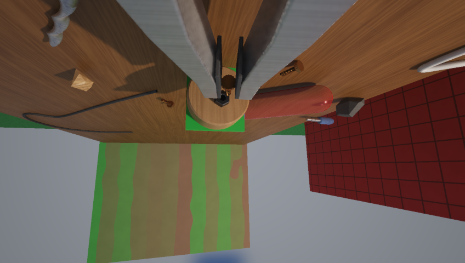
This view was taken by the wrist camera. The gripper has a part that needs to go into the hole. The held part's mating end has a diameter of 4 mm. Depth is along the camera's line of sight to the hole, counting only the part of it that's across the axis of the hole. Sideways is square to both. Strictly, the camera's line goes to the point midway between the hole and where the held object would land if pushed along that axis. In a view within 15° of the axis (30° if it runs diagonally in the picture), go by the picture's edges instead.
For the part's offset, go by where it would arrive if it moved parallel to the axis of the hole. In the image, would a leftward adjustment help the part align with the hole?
Yes
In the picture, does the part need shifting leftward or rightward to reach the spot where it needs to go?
It needs shifting leftward.
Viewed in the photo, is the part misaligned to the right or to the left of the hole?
Right
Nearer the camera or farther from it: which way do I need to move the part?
Nearer the camera.
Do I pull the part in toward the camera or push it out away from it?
Pull it in toward the camera, 3.9 mm.
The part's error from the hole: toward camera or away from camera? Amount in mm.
Away from camera, 3.9 mm.
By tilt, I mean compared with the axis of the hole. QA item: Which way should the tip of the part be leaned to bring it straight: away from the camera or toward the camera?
The tip should be leaned 7° toward the camera.
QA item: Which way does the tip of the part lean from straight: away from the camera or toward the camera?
The tip leans 7° away from the camera.
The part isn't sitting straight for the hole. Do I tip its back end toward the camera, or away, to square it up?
Away
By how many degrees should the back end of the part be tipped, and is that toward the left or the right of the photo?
10°, toward the right.
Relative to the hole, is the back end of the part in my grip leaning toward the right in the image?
No
